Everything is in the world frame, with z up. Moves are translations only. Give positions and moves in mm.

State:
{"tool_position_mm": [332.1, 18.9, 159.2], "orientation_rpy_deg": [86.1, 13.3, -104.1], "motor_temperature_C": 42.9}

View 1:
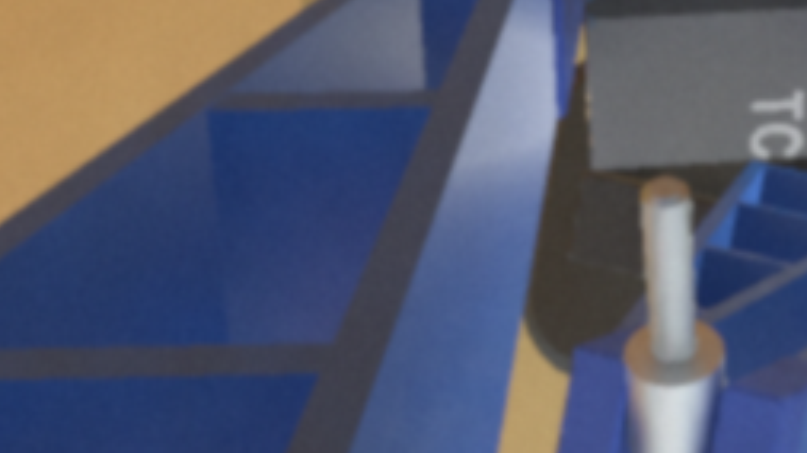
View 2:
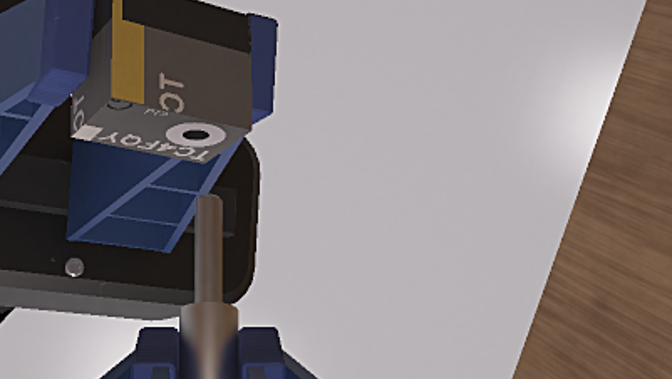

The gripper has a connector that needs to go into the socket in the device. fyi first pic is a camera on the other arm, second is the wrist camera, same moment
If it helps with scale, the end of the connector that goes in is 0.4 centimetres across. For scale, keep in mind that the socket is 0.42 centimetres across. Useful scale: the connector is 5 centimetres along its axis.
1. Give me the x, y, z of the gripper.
[332.1, 18.9, 159.2]
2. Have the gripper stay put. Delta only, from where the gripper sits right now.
[0.0, 0.0, 0.0]
